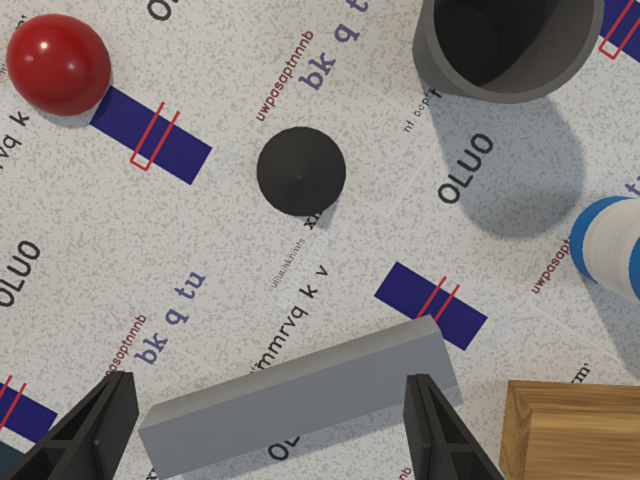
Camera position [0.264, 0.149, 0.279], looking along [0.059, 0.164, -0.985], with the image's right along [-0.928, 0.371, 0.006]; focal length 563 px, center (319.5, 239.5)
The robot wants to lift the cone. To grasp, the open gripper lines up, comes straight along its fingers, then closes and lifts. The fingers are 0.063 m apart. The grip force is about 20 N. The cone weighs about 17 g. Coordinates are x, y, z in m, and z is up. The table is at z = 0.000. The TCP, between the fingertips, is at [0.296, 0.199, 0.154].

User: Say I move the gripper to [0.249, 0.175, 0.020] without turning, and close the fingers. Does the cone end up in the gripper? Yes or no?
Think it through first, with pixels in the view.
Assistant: Open fingertips: [299, 182] and [437, 183]
Their height above the table: 0.020 m
Way in: a finger hits the cone at [297, 179].
Answer: No

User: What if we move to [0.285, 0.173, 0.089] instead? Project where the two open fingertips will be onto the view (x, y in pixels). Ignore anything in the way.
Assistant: [193, 228] and [377, 230]

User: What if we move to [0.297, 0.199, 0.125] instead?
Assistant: [163, 348] and [383, 351]

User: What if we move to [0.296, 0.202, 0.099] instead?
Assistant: [192, 325] and [381, 327]

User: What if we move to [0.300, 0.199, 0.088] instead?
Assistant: [184, 314] and [363, 316]

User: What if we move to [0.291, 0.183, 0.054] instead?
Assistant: [207, 243] and [363, 245]

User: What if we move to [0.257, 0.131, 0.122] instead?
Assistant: [199, 67] and [433, 70]

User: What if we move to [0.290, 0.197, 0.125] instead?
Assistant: [184, 333] and [405, 335]
